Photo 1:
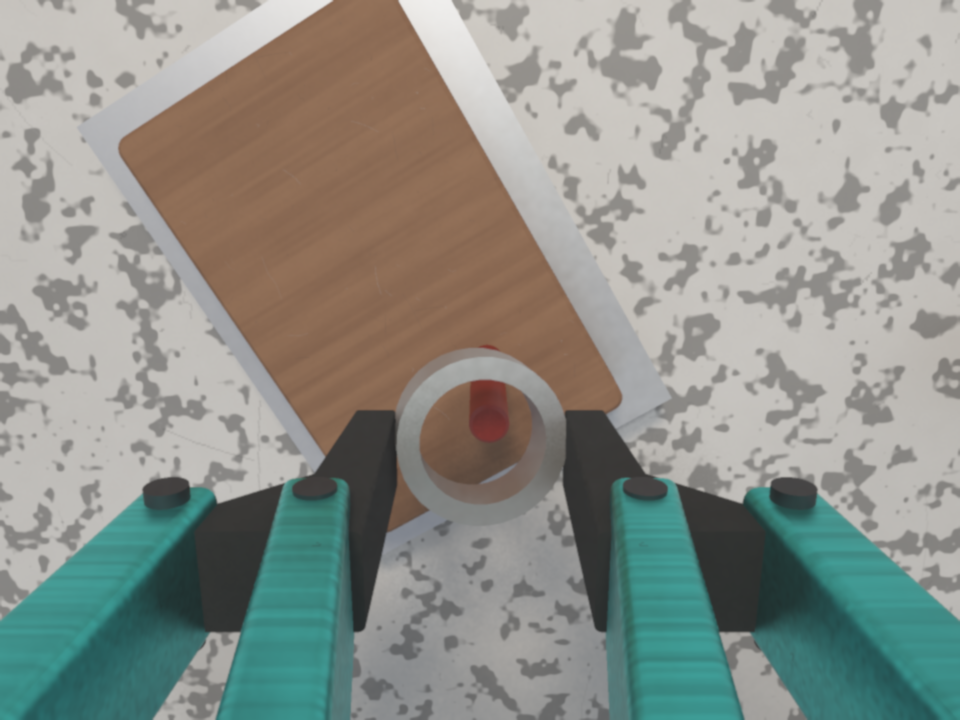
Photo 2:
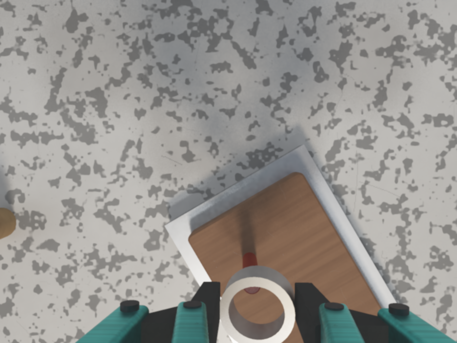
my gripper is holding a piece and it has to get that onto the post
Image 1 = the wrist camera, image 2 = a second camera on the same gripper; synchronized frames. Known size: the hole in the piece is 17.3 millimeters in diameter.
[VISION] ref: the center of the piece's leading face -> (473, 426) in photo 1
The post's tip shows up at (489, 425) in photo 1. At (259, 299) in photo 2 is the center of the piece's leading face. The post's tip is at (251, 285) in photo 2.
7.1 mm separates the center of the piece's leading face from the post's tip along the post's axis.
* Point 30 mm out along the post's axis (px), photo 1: (492, 509)
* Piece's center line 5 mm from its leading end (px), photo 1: (478, 434)
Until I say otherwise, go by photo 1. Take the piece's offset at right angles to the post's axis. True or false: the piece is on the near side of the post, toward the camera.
True
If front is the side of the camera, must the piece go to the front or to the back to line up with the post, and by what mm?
To the back, 2.3 mm.
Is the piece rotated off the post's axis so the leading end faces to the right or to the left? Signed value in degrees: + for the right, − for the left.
-8
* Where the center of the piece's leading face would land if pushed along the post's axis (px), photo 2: (258, 292)
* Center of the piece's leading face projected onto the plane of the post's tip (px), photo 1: (474, 411)
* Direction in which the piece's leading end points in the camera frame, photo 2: [0.17, -0.15, 0.97]
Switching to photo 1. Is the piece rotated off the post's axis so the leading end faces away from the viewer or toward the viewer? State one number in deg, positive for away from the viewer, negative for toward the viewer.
7
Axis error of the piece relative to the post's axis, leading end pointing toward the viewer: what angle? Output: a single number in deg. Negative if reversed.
-7
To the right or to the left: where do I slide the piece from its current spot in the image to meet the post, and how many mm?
To the right, 2.3 mm
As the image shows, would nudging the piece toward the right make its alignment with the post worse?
No
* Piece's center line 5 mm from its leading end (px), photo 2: (257, 306)
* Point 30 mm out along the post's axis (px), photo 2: (254, 319)
